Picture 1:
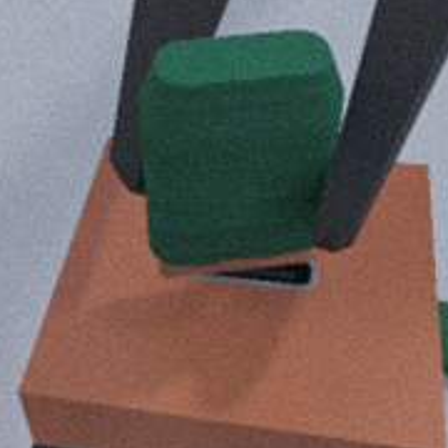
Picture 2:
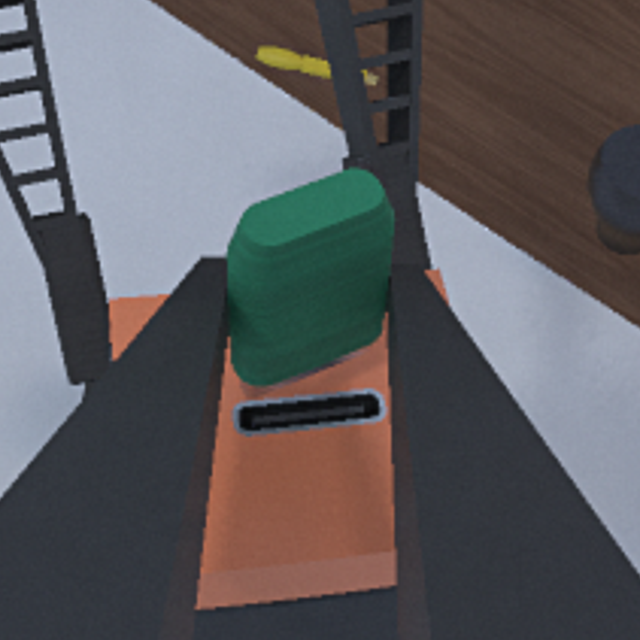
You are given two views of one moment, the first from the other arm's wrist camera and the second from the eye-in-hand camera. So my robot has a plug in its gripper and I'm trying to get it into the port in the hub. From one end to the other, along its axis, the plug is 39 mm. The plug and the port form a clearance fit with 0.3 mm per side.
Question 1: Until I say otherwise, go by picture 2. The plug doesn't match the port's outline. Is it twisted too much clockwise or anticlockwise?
anticlockwise
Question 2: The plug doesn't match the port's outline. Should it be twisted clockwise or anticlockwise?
clockwise
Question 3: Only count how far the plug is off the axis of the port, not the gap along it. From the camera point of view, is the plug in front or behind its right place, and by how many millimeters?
Behind, 4 mm
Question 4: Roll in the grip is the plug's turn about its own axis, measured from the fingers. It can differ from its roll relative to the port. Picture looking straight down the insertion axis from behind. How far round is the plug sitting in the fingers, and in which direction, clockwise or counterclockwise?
29° counterclockwise
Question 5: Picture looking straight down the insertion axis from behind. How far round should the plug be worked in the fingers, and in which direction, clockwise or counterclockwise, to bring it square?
29° clockwise
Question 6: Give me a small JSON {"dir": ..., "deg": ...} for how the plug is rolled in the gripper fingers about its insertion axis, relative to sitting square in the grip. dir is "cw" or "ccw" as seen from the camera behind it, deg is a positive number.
{"dir": "ccw", "deg": 29}
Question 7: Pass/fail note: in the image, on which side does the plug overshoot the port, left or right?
Left
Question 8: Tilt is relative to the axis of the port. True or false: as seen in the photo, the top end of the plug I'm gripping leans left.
True
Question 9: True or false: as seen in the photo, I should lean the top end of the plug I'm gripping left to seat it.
False
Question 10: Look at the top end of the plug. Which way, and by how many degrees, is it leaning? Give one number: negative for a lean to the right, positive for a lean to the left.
+3°
